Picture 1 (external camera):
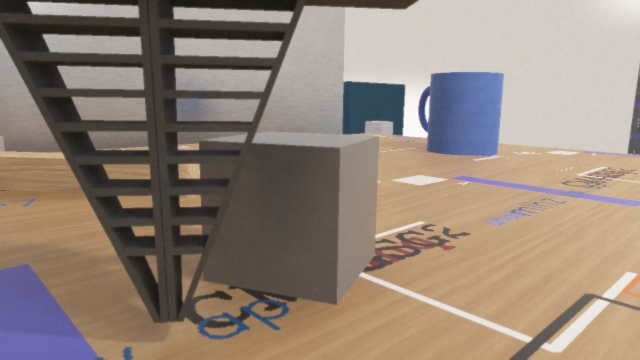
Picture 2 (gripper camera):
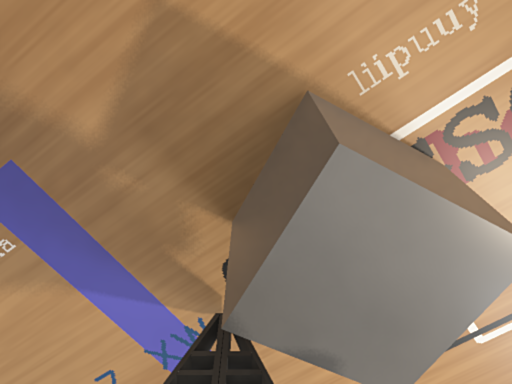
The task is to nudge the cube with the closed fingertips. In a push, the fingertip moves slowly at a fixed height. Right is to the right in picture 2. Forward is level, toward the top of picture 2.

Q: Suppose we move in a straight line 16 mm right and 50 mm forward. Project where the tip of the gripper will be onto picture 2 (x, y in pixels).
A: [276, 183]

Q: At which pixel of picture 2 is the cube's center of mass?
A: [349, 232]

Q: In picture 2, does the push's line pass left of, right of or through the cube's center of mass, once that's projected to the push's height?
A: Left of it

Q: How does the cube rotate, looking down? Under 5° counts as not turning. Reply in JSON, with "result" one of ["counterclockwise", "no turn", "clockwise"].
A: {"result": "clockwise"}

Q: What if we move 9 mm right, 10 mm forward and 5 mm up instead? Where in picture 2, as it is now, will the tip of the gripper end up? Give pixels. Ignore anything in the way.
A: [253, 309]
